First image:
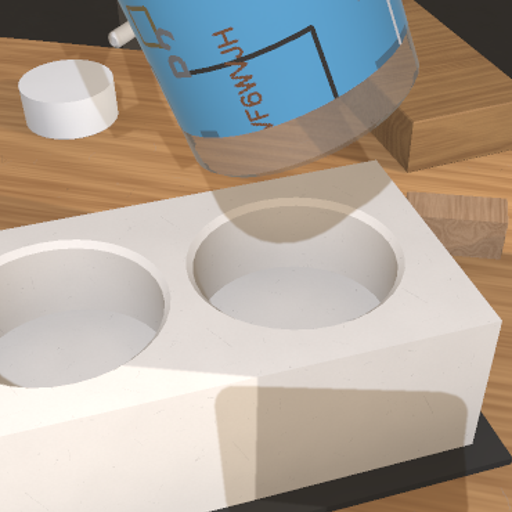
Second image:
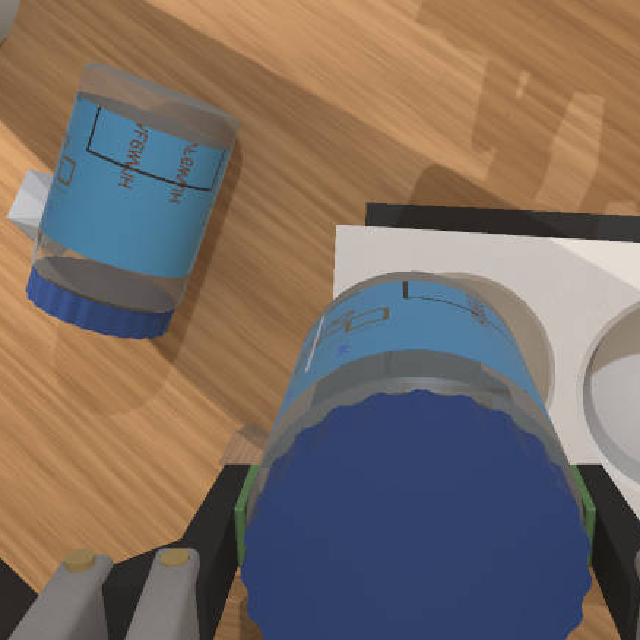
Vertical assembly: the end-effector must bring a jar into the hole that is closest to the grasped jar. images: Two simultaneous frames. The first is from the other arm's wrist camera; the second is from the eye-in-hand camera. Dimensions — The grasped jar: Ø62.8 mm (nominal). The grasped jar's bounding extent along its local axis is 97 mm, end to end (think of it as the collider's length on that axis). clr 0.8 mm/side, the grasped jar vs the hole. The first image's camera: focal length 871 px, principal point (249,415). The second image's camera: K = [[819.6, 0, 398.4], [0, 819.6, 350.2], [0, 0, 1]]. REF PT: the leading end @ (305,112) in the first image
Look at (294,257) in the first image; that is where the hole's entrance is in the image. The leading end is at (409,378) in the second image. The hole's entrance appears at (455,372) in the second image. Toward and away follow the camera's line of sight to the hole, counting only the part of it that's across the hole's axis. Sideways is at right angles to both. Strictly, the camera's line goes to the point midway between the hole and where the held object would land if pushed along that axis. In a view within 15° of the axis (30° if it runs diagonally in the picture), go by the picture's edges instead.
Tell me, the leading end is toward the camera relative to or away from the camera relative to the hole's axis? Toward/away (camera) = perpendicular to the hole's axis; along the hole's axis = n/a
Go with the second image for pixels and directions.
Toward
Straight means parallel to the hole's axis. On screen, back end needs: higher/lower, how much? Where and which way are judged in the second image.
Higher, 19°
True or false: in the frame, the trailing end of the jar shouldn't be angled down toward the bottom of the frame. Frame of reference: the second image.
True
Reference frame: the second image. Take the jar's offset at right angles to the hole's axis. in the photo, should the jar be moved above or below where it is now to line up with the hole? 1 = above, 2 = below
2
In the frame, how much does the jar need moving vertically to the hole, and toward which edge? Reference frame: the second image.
5.1 mm, toward the bottom edge
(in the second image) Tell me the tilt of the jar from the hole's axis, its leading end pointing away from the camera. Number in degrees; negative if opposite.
11
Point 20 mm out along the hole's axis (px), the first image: (295,202)
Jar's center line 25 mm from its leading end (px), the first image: (270,21)
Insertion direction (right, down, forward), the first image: [0.02, 0.69, 0.73]
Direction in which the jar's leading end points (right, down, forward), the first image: [0.39, 0.68, 0.62]
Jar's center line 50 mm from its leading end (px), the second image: (412,457)
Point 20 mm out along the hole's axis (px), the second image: (438,382)
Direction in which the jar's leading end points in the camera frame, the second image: [0.00, -0.32, 0.95]
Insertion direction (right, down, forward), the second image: [0.32, -0.12, 0.94]
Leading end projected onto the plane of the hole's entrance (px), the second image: (456,355)
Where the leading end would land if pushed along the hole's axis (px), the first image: (301,269)
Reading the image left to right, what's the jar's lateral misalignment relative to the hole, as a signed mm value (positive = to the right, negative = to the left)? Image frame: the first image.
+2.1 mm
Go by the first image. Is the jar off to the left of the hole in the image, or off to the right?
It's off to the right.
